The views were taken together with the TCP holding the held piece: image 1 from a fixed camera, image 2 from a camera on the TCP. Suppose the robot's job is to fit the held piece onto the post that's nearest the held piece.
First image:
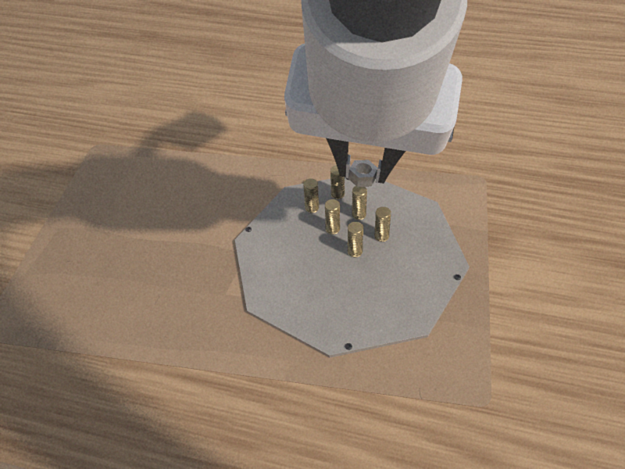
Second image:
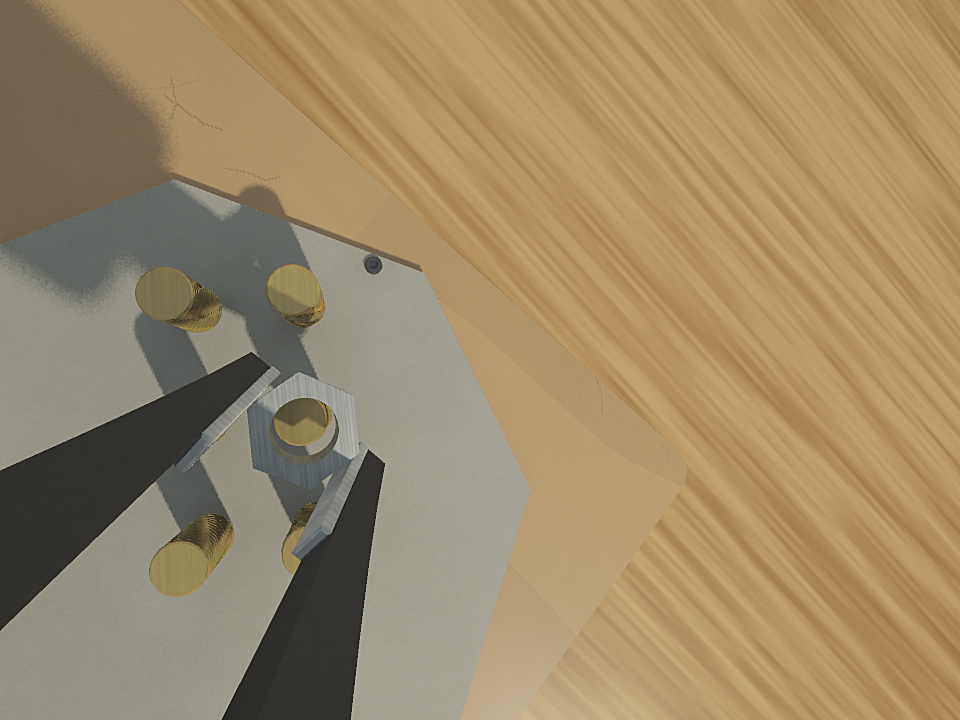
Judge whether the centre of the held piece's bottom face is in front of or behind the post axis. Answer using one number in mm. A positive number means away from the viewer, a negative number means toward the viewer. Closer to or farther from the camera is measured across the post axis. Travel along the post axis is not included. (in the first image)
+0.6
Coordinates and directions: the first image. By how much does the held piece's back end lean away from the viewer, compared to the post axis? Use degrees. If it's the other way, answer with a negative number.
+1
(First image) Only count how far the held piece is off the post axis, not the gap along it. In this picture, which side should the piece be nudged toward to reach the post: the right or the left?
It should be nudged toward the left.
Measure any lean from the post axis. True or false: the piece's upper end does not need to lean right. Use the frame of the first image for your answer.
true
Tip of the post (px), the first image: (359, 189)
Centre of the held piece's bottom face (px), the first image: (362, 178)
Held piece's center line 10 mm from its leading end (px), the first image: (363, 168)
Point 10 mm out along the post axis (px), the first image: (359, 180)
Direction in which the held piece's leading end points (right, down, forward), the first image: [-0.05, 0.67, 0.74]
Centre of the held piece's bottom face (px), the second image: (304, 425)
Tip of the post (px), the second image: (300, 419)
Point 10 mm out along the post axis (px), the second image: (296, 422)
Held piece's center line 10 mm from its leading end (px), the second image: (304, 430)
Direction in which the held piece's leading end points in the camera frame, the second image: [-0.30, 0.01, 0.95]
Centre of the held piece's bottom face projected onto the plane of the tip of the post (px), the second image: (308, 422)
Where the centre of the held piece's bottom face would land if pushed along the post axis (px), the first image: (361, 189)
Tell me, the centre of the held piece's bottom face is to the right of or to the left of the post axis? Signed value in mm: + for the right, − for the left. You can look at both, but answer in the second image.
+1.7
